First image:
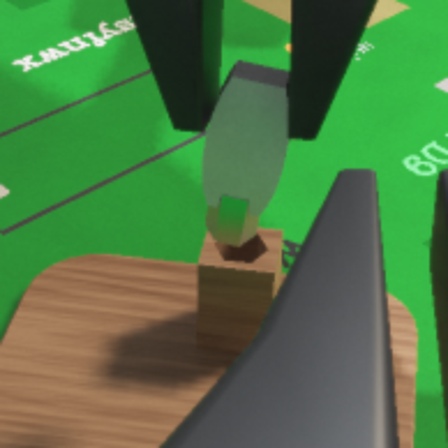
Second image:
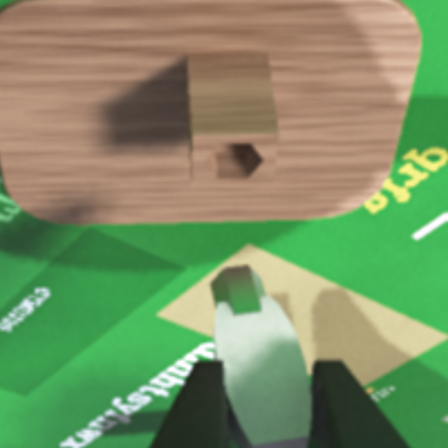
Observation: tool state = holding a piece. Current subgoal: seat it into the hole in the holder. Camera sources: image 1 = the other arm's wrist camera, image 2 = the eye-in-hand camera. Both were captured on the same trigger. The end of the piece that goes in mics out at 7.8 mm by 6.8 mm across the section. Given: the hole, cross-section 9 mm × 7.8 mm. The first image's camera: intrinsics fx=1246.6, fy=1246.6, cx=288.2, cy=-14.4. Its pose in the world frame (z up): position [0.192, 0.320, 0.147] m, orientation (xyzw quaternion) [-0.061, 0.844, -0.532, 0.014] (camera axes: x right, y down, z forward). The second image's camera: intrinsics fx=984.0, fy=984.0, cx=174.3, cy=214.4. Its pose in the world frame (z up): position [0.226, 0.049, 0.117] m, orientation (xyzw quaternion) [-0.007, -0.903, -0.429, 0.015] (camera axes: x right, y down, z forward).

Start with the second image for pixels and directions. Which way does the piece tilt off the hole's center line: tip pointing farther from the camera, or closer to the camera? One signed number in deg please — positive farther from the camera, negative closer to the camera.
-1
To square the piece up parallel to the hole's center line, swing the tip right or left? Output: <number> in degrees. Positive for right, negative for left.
8
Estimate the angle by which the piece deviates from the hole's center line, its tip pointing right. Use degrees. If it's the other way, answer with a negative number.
-8
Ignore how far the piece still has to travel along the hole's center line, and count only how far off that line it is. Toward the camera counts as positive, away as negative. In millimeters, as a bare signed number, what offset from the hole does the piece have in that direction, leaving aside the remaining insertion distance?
-12.2
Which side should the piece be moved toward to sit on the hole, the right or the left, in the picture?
right
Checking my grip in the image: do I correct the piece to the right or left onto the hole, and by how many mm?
Right, 1.4 mm
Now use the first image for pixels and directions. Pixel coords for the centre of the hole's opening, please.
[241, 246]
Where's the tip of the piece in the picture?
[229, 230]
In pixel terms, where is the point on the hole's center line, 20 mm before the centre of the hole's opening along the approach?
[244, 143]
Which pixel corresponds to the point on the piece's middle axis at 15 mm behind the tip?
[246, 148]
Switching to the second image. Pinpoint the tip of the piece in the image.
[234, 278]
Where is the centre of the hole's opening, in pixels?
[233, 161]
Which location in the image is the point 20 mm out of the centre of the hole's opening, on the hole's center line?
[244, 271]
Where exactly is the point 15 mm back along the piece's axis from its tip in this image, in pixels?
[257, 365]
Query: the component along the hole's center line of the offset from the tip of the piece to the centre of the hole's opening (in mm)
12.3
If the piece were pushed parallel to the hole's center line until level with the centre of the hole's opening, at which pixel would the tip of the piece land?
[229, 214]
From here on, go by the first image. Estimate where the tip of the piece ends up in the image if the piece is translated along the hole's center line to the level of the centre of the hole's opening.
[228, 295]
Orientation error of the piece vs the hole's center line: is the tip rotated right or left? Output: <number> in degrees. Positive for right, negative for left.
-8
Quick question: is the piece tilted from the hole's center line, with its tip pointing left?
Yes
